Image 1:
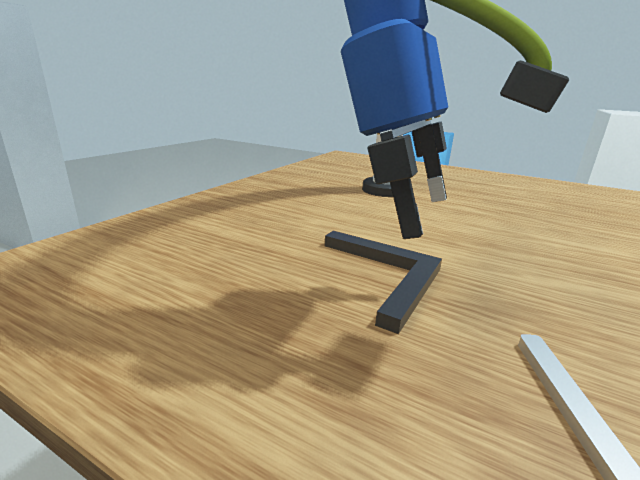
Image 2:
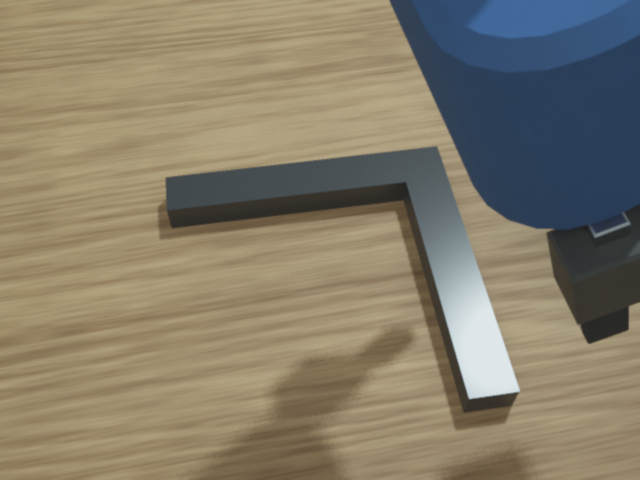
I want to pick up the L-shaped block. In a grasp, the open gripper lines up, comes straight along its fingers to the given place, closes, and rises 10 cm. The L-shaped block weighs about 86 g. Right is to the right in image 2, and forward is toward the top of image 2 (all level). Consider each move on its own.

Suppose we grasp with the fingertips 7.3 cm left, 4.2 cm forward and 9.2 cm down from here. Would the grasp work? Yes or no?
No

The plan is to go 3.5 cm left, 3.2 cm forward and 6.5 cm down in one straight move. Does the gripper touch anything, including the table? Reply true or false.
false

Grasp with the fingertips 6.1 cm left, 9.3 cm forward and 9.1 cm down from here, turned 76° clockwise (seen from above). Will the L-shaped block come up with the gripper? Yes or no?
No

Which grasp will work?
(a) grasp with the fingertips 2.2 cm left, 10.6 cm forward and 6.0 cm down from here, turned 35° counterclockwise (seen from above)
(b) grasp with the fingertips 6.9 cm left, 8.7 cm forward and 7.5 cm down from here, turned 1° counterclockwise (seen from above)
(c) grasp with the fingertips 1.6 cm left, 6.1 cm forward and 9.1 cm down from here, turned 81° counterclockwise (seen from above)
(c)

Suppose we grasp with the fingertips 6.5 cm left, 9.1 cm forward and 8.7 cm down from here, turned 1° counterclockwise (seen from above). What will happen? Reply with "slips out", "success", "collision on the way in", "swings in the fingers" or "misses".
success

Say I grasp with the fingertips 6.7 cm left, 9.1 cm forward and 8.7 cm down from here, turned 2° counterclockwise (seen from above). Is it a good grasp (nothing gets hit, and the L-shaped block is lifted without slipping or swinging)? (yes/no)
yes
